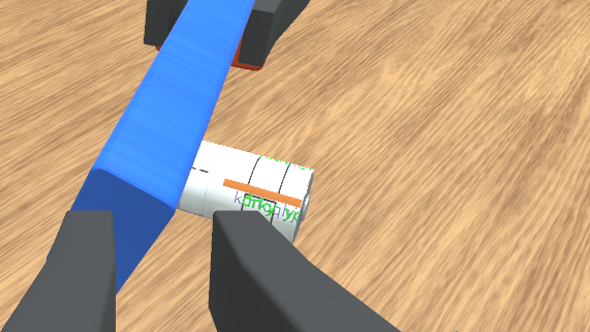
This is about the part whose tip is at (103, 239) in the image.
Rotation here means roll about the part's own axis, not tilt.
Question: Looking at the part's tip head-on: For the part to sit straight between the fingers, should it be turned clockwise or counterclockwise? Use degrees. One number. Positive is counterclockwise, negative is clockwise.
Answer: 19
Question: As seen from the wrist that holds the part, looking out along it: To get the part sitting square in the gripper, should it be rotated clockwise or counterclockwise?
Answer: clockwise
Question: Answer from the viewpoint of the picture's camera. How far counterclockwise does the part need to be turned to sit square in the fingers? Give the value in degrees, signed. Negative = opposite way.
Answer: 19
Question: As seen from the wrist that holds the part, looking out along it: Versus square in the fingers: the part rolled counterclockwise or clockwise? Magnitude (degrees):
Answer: counterclockwise, 19°
